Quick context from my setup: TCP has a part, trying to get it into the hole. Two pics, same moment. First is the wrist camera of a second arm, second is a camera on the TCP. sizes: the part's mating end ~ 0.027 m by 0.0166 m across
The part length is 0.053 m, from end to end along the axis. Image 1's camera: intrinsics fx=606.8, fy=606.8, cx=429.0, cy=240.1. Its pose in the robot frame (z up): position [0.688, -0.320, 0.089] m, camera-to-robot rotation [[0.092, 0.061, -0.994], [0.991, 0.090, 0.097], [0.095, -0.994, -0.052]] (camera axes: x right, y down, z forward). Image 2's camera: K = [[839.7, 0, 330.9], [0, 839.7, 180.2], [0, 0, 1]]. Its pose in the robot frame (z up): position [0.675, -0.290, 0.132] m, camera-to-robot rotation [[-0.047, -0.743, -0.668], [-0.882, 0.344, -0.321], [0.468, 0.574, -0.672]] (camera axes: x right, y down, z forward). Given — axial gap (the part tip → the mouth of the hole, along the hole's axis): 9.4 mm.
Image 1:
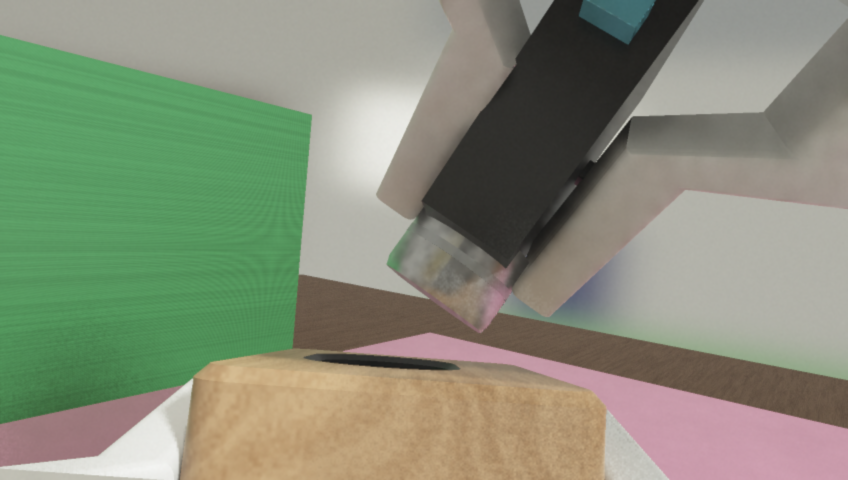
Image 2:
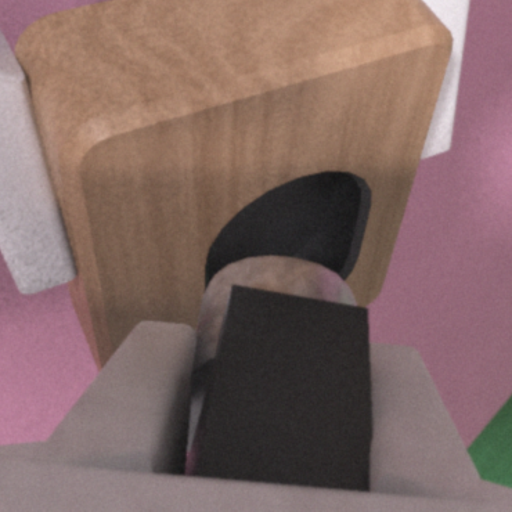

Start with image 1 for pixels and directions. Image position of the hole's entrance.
x=383, y=360
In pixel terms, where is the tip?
x=435, y=300
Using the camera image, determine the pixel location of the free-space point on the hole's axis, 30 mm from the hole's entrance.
x=400, y=167
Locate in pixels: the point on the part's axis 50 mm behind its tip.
x=623, y=35
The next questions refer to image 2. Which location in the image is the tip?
x=272, y=324
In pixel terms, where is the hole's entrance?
x=288, y=260
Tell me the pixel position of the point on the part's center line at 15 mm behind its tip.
x=258, y=452
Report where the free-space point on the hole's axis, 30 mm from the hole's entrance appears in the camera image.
x=412, y=476
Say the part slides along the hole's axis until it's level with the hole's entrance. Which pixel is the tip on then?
x=238, y=261
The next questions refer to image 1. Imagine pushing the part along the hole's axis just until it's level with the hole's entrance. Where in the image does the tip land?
x=430, y=365
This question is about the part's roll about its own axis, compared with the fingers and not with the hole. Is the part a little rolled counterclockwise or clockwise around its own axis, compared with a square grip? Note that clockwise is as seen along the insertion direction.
Clockwise
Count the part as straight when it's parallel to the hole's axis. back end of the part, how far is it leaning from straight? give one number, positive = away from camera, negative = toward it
-3°
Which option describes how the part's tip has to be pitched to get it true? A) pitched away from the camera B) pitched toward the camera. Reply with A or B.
B
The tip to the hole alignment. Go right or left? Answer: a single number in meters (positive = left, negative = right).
0.007
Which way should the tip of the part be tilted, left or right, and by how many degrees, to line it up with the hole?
Right, 31 degrees
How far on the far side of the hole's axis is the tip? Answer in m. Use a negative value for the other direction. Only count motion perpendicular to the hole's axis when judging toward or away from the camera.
-0.004
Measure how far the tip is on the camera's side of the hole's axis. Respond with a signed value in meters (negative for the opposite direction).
0.004
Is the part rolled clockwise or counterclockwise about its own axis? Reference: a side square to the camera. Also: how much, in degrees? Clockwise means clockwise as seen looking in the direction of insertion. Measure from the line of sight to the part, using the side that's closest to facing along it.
Clockwise, 6 deg
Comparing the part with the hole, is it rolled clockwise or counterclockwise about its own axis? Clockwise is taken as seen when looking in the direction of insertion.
Clockwise
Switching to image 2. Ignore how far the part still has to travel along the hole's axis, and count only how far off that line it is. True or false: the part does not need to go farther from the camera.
False
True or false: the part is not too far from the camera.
True
